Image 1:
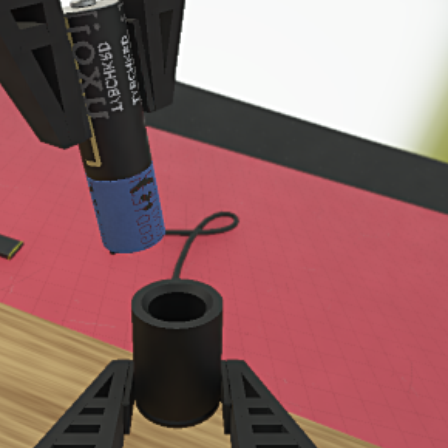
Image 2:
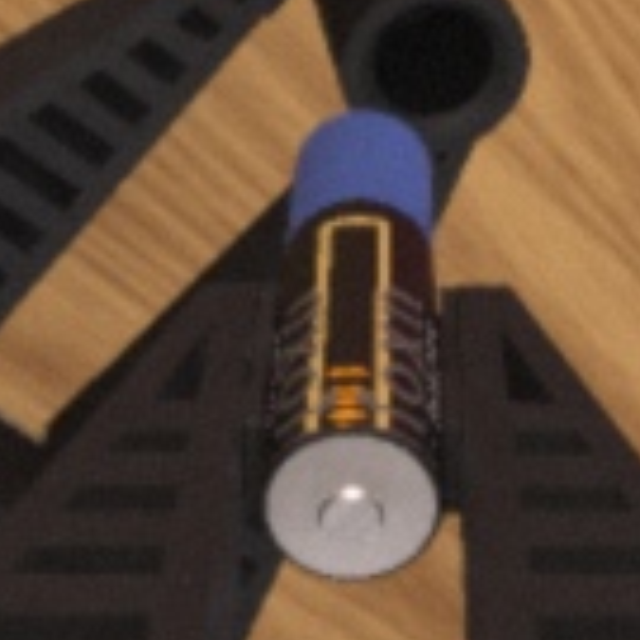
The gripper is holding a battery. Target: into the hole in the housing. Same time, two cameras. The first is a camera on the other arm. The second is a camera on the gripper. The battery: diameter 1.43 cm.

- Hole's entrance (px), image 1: [177, 301]
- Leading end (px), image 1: [134, 236]
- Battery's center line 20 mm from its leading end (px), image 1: [116, 155]
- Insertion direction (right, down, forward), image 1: [0.00, 0.94, 0.34]
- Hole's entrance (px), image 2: [436, 68]
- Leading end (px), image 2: [362, 169]
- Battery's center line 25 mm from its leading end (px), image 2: [358, 311]
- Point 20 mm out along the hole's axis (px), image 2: [473, 155]
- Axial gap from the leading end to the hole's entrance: 21.8 mm
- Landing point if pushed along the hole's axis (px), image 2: [333, 72]
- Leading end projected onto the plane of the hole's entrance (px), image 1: [137, 320]
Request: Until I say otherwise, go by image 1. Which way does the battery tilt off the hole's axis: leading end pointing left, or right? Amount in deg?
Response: 9° right
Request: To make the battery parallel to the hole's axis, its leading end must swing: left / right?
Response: Left
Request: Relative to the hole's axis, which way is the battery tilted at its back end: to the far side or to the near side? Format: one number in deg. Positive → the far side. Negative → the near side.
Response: -6
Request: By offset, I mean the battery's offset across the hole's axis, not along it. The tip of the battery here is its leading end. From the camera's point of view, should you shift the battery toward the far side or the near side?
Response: The far side
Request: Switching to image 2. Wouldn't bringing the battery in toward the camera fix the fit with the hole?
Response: No
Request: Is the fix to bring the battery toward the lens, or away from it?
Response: Away from the lens, 4.5 mm.
